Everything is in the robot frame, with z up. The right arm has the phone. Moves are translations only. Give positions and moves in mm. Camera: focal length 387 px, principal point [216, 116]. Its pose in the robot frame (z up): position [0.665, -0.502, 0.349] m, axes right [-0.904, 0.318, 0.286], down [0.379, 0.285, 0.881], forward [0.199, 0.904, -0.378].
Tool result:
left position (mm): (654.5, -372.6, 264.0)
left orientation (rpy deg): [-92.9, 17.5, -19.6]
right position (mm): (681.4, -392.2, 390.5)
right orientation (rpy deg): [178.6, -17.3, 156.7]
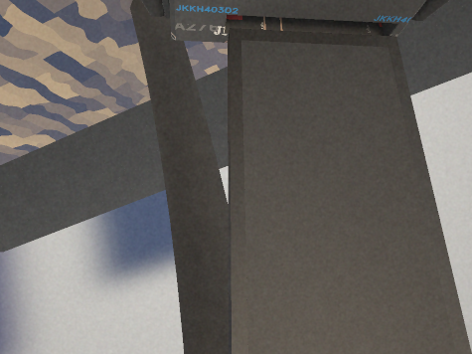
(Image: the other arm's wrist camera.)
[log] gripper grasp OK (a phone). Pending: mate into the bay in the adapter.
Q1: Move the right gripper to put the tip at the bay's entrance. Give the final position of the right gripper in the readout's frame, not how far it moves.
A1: (680.2, -391.6, 386.2)

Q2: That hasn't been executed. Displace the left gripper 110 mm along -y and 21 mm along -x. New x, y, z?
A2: (633.5, -482.6, 264.0)
